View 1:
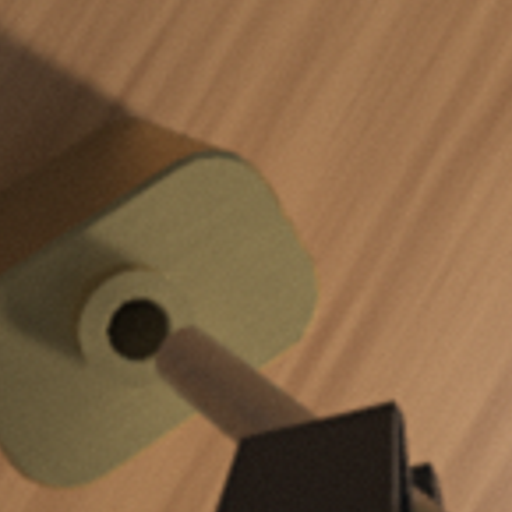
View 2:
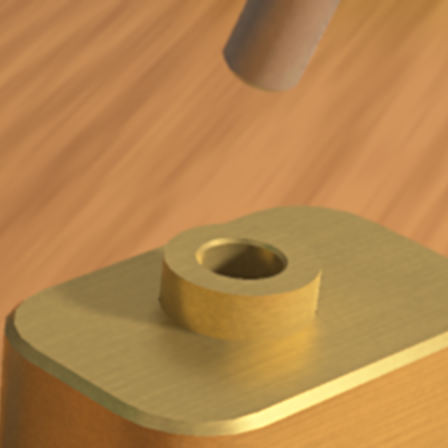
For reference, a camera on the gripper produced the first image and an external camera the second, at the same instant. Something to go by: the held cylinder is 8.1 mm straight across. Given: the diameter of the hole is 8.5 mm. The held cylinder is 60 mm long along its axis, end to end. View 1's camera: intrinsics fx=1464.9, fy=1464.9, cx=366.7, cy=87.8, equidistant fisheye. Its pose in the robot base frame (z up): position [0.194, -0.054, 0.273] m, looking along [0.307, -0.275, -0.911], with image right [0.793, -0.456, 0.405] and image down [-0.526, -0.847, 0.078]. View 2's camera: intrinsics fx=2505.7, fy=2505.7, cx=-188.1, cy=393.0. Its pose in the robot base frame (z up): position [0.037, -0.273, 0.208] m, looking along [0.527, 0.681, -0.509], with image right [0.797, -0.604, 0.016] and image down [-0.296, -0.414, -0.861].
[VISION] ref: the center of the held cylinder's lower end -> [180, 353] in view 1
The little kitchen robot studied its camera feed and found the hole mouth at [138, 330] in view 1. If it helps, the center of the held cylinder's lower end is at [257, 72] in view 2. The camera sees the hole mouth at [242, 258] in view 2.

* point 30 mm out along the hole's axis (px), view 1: [207, 391]
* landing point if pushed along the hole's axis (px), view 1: [137, 316]
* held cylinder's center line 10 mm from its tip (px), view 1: [225, 389]
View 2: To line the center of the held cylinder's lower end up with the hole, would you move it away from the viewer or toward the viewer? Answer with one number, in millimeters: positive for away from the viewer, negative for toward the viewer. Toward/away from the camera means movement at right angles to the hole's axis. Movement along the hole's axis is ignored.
-2
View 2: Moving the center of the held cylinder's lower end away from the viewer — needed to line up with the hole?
no
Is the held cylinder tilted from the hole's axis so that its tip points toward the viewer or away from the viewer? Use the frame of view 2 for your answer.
away
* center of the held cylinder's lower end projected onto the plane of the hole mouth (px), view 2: [236, 250]
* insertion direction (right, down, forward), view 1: [-0.40, -0.08, 0.91]
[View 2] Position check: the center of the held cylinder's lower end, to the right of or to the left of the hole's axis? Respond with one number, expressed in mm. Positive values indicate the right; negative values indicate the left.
-1
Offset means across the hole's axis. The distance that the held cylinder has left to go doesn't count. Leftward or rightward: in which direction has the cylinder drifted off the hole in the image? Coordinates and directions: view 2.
Leftward
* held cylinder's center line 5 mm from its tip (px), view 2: [277, 31]
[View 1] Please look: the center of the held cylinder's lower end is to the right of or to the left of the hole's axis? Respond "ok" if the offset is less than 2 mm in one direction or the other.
ok
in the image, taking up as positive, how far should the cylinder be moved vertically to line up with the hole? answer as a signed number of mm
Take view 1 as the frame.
-2 mm
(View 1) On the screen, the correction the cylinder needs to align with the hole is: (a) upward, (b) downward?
(b) downward
